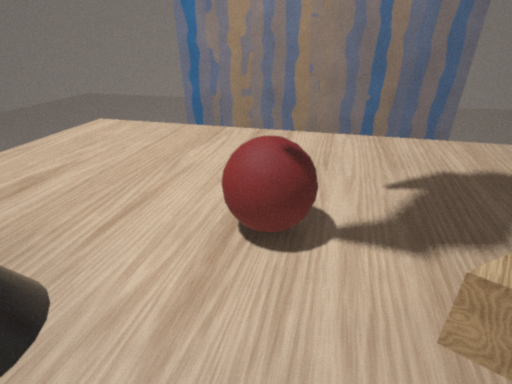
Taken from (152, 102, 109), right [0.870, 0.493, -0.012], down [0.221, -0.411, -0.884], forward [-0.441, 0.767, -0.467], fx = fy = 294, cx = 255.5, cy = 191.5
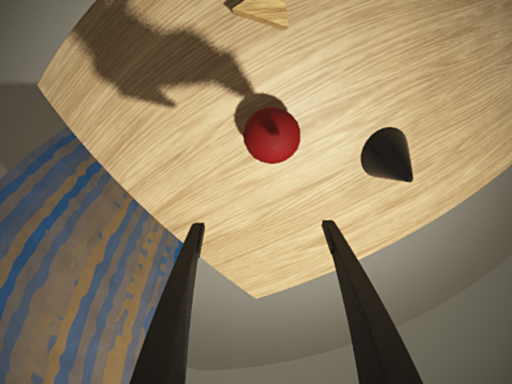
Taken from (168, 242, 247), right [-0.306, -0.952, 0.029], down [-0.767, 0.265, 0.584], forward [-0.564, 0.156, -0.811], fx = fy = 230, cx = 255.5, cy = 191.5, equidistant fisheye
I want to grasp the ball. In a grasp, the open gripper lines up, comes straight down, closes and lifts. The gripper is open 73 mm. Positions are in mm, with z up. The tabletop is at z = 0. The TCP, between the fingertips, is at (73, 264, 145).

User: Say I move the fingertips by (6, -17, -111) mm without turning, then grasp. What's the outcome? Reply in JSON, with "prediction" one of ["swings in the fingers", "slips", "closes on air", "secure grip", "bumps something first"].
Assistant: {"prediction": "secure grip"}

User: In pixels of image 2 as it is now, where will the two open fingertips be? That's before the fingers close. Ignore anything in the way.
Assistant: (235, 137) and (308, 138)
